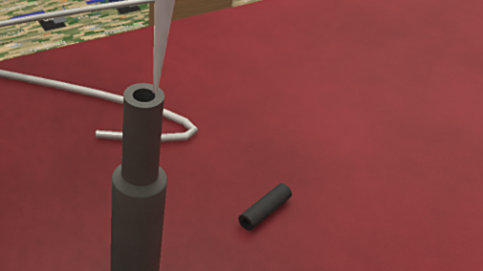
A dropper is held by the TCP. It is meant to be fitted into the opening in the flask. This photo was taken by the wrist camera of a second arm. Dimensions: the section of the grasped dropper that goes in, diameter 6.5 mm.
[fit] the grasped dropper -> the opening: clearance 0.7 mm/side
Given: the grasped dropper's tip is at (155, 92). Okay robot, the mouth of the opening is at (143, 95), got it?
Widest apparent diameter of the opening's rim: 23 px
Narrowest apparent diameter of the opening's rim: 14 px
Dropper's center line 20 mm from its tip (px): (162, 25)
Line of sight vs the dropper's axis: 64 degrees
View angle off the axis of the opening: 53 degrees
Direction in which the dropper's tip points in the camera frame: [-0.05, 0.88, 0.48]
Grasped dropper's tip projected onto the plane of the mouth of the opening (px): (150, 161)

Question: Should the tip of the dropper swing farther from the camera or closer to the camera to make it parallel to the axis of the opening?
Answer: Farther

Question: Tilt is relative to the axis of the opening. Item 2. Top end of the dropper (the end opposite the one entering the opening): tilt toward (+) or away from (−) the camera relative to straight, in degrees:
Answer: -11°

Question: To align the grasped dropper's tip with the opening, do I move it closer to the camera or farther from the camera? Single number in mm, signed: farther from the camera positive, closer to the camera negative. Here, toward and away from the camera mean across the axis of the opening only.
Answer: 33.2
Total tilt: 11 degrees
